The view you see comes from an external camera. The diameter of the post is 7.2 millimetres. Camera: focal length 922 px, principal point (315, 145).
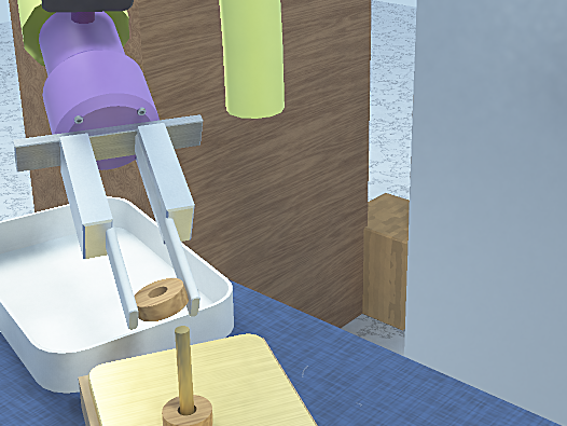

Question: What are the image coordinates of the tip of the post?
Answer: (182, 329)

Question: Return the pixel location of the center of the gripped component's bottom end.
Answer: (163, 307)

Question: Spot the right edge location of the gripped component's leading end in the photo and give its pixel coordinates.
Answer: (188, 298)

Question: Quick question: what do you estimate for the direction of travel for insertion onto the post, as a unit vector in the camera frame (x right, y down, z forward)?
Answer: [0.00, 0.93, 0.36]

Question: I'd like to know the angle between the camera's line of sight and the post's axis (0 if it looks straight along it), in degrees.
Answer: 58°

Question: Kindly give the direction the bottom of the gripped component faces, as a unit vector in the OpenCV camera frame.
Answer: [0.27, 0.91, 0.33]

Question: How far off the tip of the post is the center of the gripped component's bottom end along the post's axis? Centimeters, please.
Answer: 1.5 cm

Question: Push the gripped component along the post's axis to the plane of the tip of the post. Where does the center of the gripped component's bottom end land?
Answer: (165, 333)

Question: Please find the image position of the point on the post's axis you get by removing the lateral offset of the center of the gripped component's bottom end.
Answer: (180, 303)

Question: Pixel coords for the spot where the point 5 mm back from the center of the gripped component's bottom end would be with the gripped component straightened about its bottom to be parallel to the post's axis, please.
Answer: (162, 298)

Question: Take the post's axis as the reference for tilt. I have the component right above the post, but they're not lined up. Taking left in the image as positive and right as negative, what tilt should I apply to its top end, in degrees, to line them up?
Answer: -15°

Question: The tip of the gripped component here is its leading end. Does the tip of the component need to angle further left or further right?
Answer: Further left

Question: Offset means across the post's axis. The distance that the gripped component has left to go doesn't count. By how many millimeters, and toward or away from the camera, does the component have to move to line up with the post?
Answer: 2 mm away from the camera.

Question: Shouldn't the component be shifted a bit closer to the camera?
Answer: No

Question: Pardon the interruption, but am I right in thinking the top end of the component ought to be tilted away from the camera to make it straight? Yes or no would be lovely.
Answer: No

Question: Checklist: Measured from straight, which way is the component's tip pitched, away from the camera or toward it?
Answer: The tip is pitched 4° toward the camera.
